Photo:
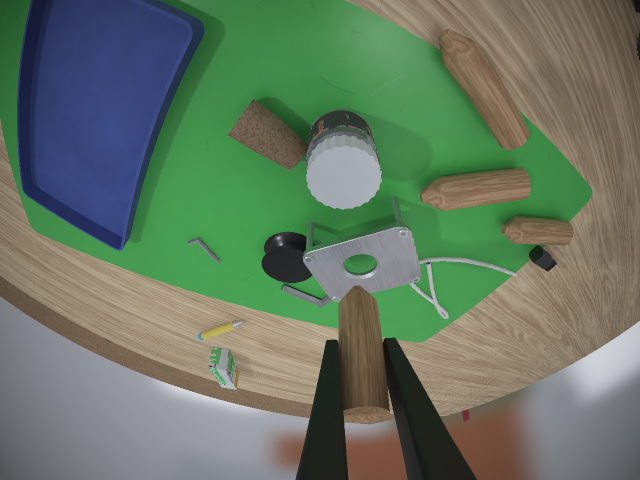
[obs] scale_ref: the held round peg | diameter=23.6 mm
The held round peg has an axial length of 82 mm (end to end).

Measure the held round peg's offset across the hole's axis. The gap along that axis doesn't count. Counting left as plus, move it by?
-3.7 mm

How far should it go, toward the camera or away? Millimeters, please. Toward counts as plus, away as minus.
-9.9 mm

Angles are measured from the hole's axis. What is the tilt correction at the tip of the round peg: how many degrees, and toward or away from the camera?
9.4° toward the camera

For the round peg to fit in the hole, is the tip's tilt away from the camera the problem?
Yes
